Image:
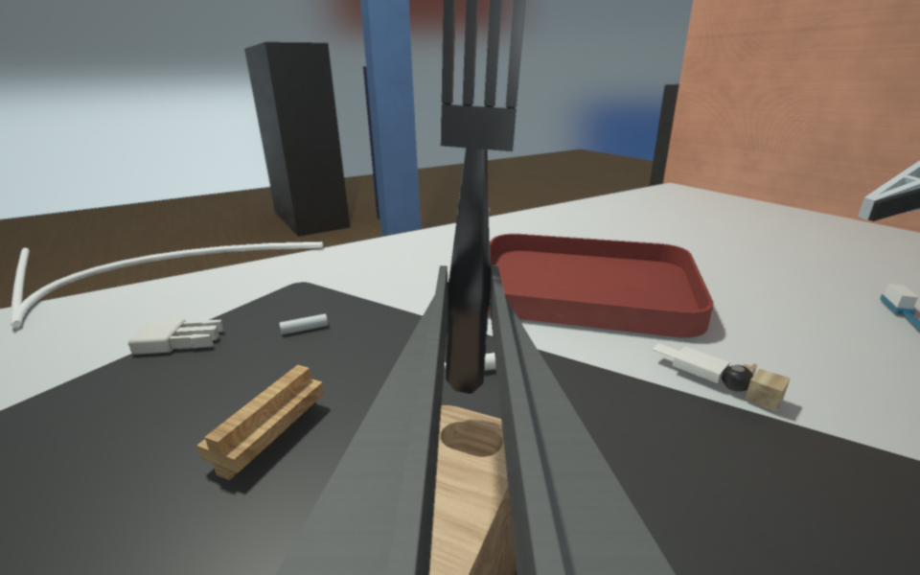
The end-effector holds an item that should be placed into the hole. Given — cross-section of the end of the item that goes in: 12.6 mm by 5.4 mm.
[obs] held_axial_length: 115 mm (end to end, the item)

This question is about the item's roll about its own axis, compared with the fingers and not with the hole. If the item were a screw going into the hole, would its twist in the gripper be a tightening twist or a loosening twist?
It would be a tightening twist of 12.5 degrees.
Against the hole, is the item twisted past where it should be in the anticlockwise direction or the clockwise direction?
anticlockwise
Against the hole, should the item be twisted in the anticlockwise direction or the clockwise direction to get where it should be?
clockwise
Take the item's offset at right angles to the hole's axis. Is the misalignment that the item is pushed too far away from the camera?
Yes
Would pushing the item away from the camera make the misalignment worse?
Yes
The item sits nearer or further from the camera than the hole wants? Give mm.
Further, 11.3 mm.
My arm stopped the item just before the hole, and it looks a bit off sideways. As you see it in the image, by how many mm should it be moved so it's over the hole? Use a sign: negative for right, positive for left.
-2.1 mm
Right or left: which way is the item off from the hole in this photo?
It's off to the left.
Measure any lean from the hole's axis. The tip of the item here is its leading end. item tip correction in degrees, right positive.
3.2
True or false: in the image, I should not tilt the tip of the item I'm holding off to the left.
True
